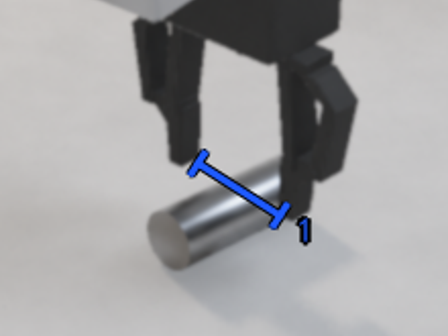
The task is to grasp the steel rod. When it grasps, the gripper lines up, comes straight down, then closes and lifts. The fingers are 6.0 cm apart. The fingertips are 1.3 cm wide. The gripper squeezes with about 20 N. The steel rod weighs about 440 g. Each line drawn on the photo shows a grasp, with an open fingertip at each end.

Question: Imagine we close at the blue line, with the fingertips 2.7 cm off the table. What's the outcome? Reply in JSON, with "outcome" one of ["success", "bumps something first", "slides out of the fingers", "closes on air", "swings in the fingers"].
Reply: {"outcome": "slides out of the fingers"}
